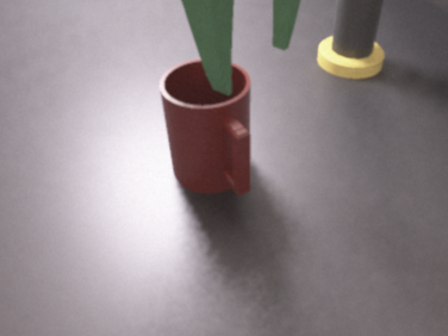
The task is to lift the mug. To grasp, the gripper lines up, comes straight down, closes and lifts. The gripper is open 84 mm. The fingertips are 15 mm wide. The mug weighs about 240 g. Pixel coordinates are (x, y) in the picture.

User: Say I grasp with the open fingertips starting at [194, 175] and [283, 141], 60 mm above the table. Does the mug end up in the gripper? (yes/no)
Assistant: yes
